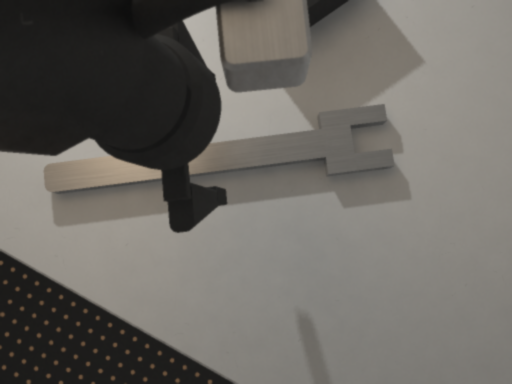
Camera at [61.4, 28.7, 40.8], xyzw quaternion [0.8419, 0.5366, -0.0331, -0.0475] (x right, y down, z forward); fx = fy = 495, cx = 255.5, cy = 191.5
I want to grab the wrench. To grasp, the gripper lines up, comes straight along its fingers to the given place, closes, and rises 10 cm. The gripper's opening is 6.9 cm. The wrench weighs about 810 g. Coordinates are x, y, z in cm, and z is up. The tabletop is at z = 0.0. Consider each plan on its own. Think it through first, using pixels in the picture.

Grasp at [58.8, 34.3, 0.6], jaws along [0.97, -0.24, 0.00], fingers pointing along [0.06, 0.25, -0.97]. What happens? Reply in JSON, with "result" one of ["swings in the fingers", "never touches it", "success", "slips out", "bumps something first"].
Open fingertips: [298, 150] and [315, 233]
Their height above the table: 0.6 cm
Way in: a finger hits the wrench at [290, 138].
Answer: {"result": "bumps something first"}

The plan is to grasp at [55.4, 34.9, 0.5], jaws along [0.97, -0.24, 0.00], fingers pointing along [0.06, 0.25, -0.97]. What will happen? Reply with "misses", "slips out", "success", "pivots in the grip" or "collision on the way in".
Open fingertips: [288, 111] and [304, 192]
Their height above the table: 0.5 cm
Way in: clear.
The fingers overlap it by 0.9 cm from their tips.
Width at the pads: 2.3 cm
Once gripped, the pads press on it about 5° from head-on.
Weight: about 810 g
Center of mass: [233, 156]
That's more twist than the pads can resist.
Answer: pivots in the grip

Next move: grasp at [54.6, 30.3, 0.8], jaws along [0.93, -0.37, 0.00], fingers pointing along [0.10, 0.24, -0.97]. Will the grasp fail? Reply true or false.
Open fingertips: [239, 124] and [243, 207]
Their height above the table: 0.8 cm
Way in: clear.
The fingers overlap it by 0.6 cm from their tips.
Width at the pads: 2.3 cm
Once gripped, the pads press on it head-on.
Weight: about 810 g
Center of mass: [233, 156]
The pads can hold that.
Answer: false

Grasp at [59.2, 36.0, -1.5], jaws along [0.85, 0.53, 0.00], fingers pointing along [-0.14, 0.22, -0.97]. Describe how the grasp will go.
Open fingertips: [290, 168] and [358, 212]
Their height above the table: -1.5 cm
Way in: a finger hits the wrench at [277, 163].
Answer: A finger hits the wrench on the way in.

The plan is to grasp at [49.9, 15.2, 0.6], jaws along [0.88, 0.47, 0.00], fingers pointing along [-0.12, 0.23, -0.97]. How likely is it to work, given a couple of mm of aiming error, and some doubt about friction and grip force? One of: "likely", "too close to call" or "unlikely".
Open fingertips: [17, 166] and [82, 217]
Their height above the table: 0.6 cm
Way in: clear.
The fingers overlap it by 0.5 cm from their tips.
They meet a corner or a slope.
That's too steep for friction to hold.
Answer: unlikely

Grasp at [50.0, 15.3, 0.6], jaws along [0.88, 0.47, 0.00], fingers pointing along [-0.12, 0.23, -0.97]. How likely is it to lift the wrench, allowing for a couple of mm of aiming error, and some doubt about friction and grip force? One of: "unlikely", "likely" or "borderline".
Open fingertips: [18, 166] and [83, 217]
Their height above the table: 0.6 cm
Way in: clear.
The fingers overlap it by 0.6 cm from their tips.
They only catch its edge, so the first finger pushes it aside.
Answer: unlikely
